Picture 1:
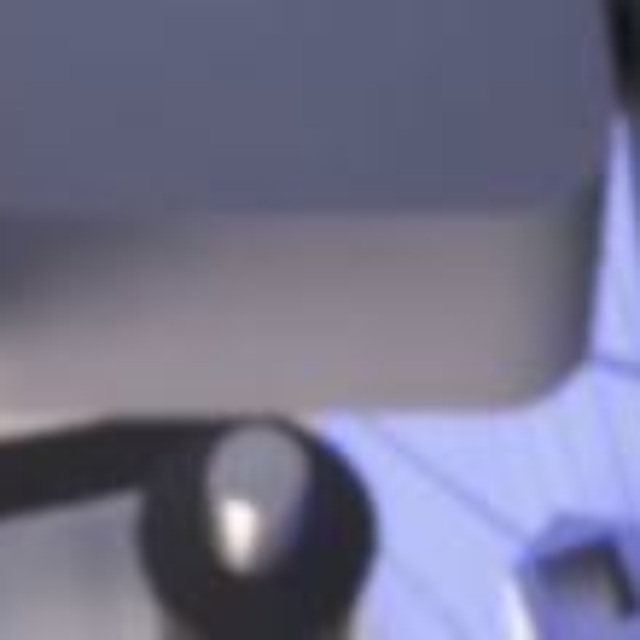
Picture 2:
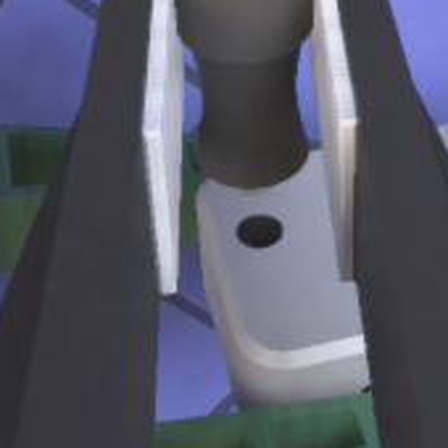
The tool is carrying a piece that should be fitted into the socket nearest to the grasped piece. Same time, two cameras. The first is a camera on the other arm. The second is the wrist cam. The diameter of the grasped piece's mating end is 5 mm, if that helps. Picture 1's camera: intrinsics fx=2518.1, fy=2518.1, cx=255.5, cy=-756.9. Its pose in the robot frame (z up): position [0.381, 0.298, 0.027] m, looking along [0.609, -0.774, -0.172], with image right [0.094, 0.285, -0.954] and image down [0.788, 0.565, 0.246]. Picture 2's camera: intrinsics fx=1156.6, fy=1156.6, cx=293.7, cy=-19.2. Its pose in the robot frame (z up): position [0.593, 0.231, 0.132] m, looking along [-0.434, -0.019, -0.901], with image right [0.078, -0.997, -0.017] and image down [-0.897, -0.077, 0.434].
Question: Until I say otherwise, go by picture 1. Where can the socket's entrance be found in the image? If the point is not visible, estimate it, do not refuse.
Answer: [318, 315]
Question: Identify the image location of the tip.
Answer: [258, 469]
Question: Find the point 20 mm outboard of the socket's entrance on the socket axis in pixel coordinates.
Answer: [314, 550]
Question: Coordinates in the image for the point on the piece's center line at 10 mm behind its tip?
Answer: [257, 582]
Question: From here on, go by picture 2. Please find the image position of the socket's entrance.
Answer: [259, 231]
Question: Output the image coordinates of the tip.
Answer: [254, 182]
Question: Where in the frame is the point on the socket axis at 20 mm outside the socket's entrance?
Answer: [254, 106]
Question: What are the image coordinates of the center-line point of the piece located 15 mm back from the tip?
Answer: [248, 82]
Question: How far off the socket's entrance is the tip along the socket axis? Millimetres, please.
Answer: 11.2 mm
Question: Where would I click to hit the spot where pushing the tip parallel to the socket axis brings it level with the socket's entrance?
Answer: [257, 250]
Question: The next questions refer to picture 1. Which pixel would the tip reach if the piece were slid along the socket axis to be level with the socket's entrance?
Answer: [258, 333]
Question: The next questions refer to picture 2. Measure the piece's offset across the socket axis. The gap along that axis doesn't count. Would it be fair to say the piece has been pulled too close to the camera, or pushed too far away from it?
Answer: pulled
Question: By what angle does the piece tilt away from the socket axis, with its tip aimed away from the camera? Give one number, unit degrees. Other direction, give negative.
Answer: 0
